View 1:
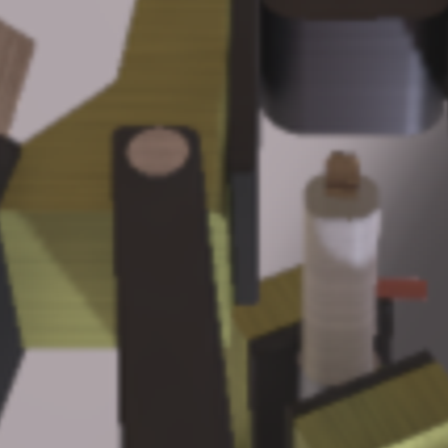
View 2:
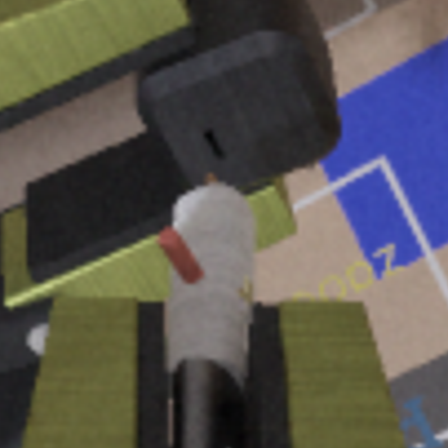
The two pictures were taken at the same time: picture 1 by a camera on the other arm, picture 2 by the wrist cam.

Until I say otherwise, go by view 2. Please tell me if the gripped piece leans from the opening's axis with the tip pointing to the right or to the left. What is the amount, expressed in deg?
right, 3 deg
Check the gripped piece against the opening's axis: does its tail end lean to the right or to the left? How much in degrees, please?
left, 3 deg
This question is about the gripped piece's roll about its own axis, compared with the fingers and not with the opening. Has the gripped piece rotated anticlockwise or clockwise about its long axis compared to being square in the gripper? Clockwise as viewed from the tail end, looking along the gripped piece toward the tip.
anticlockwise
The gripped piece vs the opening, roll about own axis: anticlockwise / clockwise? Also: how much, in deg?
Can't tell exactly from this view: probably between 1 deg clockwise and 30 deg anticlockwise. I'd look again from closer, or from another side.
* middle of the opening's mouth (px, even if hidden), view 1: (343, 106)
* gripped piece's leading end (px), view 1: (342, 152)
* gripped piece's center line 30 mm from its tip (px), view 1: (337, 357)
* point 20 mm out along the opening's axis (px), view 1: (340, 246)
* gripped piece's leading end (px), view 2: (215, 180)
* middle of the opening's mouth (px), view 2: (214, 144)
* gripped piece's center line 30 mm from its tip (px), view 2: (209, 387)
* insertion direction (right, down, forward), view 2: [0.04, -0.67, 0.74]
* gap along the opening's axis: 6.3 mm
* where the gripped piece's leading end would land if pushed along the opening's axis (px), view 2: (214, 144)
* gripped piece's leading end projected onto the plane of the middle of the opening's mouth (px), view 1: (343, 106)
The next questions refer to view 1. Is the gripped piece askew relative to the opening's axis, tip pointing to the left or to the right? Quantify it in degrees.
0 deg
